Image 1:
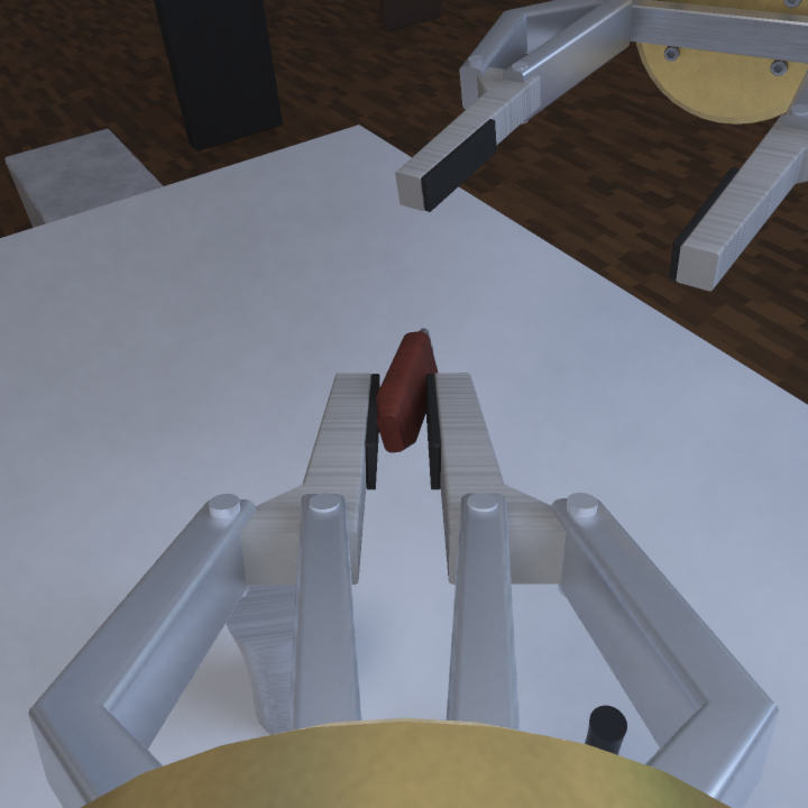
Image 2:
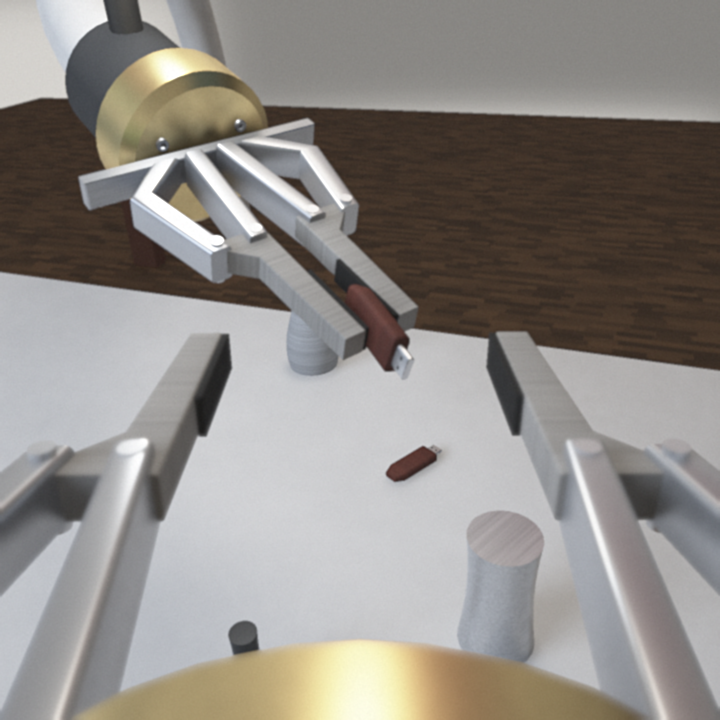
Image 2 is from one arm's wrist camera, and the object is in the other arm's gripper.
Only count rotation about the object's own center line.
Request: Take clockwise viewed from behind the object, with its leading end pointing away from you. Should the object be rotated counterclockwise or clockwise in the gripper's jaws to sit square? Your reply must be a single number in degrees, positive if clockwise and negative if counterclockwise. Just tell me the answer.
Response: 14
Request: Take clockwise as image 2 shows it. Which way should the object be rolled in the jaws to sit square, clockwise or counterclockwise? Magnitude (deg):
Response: 14 degrees counterclockwise
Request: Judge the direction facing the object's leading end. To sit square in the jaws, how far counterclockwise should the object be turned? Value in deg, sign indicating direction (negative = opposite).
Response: 14
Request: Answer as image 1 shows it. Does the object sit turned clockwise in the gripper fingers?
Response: no
